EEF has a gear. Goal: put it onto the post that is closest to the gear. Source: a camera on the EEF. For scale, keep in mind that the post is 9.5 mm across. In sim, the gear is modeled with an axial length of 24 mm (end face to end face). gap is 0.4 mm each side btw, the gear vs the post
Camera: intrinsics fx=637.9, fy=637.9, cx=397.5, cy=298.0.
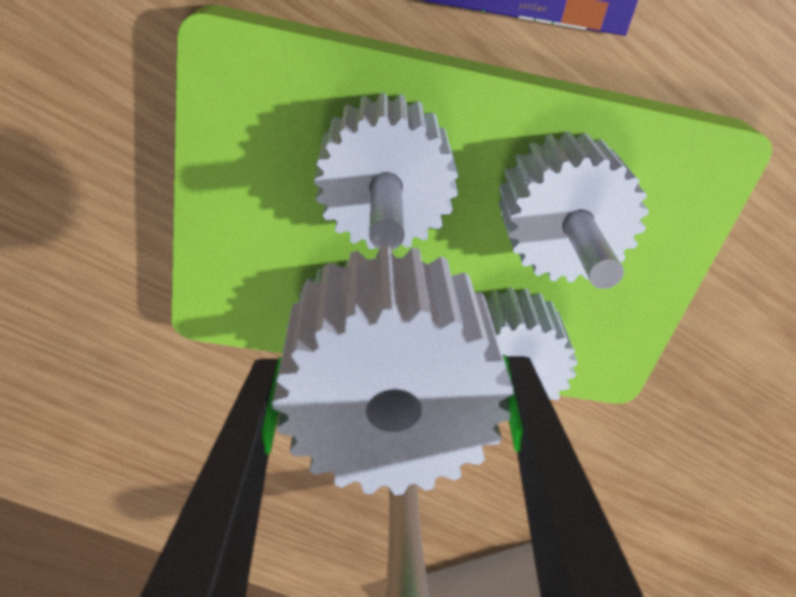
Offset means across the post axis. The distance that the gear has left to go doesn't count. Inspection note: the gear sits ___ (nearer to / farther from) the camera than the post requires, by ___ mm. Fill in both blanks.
Farther from, 3 mm
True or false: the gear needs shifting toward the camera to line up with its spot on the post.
True
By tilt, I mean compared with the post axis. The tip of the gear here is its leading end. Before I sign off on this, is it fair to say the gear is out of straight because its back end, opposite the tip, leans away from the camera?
No
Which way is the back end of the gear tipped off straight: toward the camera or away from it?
The back end is tipped toward the camera.
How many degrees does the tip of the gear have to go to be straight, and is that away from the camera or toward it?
3°, toward the camera
